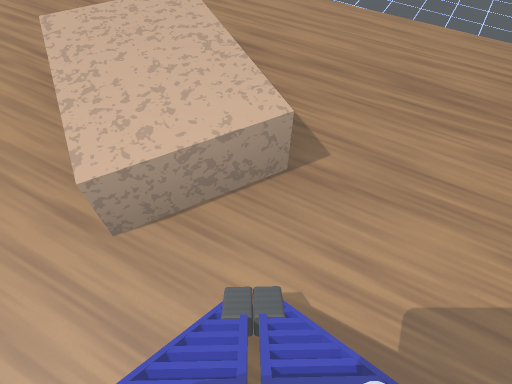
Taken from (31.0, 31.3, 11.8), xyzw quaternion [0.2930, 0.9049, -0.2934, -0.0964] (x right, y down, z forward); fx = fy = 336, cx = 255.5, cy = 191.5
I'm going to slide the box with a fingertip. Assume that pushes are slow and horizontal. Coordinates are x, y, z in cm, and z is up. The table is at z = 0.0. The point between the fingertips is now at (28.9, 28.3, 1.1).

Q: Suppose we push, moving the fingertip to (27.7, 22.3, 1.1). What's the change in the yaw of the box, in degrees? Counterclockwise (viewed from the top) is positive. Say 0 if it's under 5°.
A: 0

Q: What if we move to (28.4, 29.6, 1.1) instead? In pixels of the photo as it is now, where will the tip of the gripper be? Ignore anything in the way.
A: (290, 322)

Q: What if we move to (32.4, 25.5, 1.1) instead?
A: (112, 289)

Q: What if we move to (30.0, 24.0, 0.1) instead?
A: (166, 232)
